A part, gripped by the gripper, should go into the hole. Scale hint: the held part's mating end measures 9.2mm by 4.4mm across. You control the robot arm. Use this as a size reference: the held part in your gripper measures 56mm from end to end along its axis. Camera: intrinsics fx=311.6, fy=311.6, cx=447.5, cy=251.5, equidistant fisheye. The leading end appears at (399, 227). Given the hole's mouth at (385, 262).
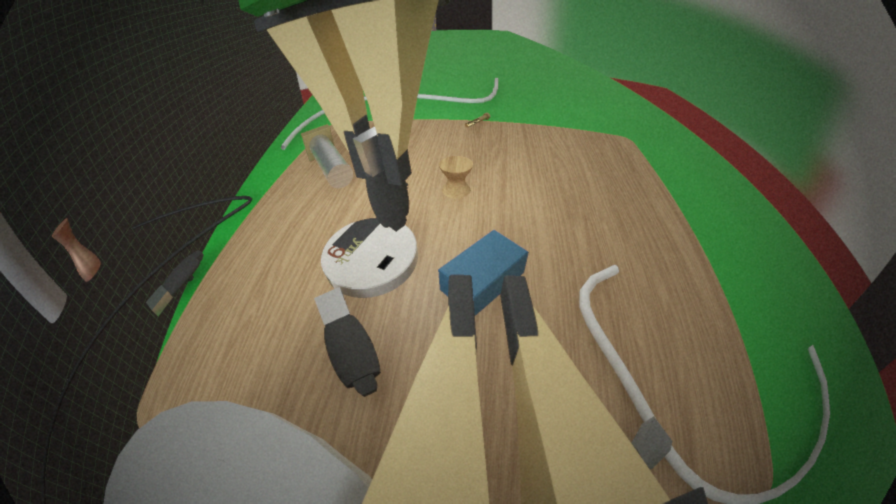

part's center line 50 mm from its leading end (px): (374, 144)
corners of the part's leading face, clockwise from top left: (393, 229), (401, 223), (404, 225), (396, 232)
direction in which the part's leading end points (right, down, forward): [0.10, 0.64, 0.76]
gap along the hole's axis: 14.7 mm
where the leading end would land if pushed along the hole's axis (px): (402, 247)
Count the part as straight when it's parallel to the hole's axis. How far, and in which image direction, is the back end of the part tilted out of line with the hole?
5° to the left
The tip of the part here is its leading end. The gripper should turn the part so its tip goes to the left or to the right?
So the tip goes to the left.
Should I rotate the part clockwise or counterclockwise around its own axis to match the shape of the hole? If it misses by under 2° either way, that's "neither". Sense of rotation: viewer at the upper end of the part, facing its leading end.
counterclockwise
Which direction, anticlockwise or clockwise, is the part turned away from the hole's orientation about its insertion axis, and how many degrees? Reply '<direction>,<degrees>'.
clockwise,20
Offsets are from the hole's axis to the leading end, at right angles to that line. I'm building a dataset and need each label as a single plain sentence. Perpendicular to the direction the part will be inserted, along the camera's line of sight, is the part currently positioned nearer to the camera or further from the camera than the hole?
It is positioned further from the camera.
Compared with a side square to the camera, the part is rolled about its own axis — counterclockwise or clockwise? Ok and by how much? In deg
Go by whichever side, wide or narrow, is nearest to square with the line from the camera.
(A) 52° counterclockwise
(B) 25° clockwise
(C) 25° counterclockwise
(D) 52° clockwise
C
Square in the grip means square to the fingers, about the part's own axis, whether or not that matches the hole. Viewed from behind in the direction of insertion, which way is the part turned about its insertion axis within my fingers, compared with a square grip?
Clockwise
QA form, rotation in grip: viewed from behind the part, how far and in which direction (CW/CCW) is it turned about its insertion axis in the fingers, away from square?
23° CW
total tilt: 6°
